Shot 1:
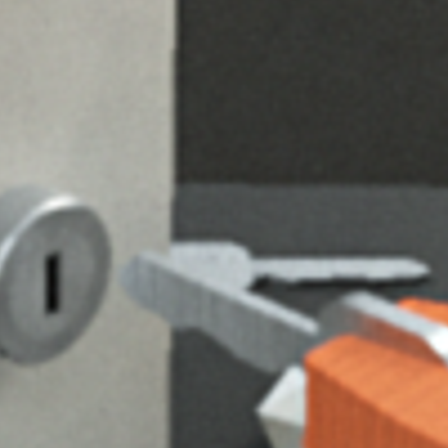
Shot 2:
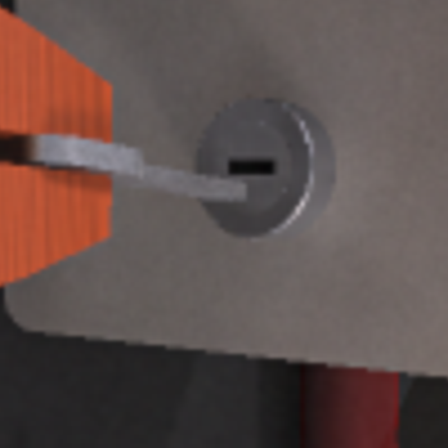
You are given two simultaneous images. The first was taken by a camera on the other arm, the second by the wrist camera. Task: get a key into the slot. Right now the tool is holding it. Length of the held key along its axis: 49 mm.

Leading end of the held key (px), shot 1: (125, 273)
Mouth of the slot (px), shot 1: (52, 284)
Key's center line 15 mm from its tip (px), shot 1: (219, 315)
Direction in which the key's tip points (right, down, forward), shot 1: [-0.70, -0.35, 0.62]
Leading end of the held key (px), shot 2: (235, 193)
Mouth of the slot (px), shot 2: (251, 166)
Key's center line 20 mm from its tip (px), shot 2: (148, 178)
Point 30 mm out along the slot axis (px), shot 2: (122, 146)
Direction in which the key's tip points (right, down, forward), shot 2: [0.71, 0.01, 0.71]
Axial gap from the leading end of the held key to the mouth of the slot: 8 mm
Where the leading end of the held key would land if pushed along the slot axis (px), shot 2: (265, 197)
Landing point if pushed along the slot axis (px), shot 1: (78, 252)
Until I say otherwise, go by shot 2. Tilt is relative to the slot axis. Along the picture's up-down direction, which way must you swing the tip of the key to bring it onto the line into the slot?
Upward
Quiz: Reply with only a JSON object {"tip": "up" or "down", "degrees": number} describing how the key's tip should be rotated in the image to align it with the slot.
{"tip": "up", "degrees": 2}
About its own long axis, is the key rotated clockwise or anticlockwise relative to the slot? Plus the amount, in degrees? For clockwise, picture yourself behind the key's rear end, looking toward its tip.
2° anticlockwise
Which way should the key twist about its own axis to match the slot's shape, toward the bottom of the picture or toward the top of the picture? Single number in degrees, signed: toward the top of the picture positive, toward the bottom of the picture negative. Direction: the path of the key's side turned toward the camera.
-2
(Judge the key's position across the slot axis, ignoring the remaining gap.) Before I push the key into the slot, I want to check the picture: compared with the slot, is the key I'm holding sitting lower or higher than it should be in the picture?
lower
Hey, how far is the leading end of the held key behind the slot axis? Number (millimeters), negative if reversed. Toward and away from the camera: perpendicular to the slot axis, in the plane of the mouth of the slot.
-3
